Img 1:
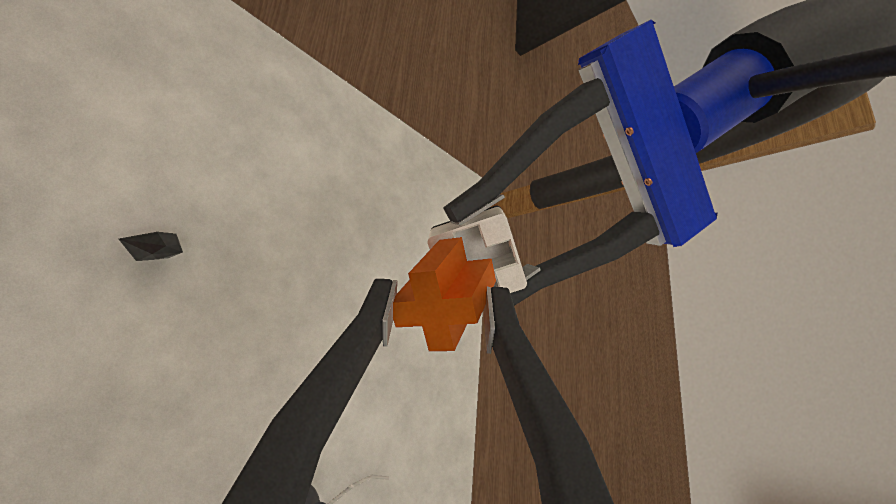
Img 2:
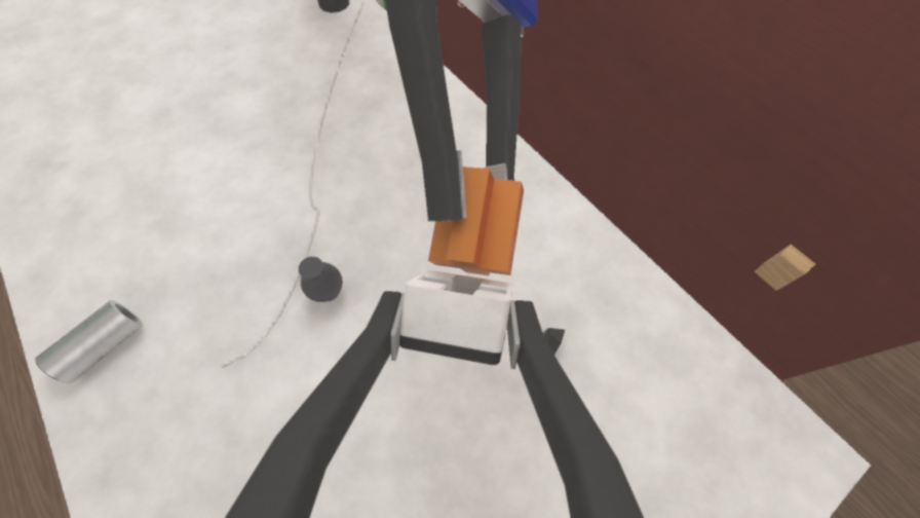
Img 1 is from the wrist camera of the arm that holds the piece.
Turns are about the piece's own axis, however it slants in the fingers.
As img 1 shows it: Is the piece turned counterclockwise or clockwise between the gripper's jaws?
Counterclockwise
